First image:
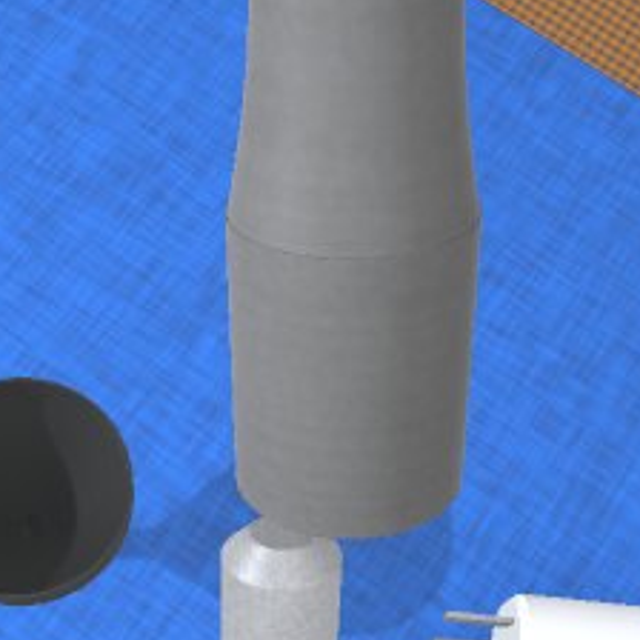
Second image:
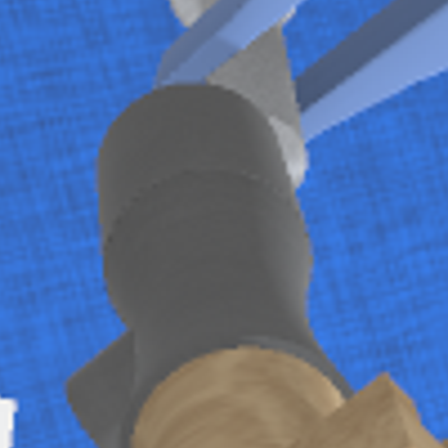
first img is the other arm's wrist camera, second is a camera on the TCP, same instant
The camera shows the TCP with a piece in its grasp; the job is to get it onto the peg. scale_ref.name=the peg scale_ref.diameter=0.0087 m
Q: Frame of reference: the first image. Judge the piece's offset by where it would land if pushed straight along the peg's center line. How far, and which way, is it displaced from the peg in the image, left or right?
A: 4.5 mm right

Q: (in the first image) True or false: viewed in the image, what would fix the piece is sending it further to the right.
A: False

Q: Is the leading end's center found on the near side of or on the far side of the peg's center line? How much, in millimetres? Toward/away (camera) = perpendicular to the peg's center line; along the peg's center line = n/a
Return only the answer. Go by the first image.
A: Far side, 4.3 mm

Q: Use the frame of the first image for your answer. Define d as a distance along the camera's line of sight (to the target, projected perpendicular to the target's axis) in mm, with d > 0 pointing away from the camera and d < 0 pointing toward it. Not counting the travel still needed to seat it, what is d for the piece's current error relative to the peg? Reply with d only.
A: 4.3

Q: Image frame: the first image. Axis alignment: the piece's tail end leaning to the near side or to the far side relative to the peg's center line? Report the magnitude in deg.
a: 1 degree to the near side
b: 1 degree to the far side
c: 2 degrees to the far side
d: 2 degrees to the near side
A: d

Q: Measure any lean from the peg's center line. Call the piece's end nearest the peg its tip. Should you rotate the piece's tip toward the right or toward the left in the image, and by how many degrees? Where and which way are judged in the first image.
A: Toward the left, 2°

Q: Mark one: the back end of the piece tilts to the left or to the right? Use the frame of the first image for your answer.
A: left

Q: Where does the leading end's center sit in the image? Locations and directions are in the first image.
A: x=347, y=476

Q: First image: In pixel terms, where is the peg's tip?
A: x=282, y=531

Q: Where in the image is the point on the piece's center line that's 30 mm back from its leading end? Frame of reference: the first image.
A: x=355, y=52

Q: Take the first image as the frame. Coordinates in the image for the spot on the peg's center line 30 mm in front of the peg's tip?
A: x=296, y=101

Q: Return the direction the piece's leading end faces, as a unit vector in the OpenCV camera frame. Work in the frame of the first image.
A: [0.04, 0.84, 0.54]

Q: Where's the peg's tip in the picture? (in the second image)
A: x=259, y=170

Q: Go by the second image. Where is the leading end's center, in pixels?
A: x=189, y=169

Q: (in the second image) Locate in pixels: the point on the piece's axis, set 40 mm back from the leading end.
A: x=231, y=385

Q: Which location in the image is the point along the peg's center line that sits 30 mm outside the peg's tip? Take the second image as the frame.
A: x=278, y=316

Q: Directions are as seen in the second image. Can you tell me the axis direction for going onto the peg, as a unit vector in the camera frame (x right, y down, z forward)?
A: [-0.01, -0.37, 0.93]

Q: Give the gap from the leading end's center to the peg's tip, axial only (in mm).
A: 2.3 mm

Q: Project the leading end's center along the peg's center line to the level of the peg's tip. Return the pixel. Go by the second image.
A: x=189, y=160

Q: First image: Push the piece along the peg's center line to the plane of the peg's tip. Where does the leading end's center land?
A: x=346, y=502

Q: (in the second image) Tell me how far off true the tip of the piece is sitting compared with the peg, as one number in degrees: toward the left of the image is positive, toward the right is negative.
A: 3°

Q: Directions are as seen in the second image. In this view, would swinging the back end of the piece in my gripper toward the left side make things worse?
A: No
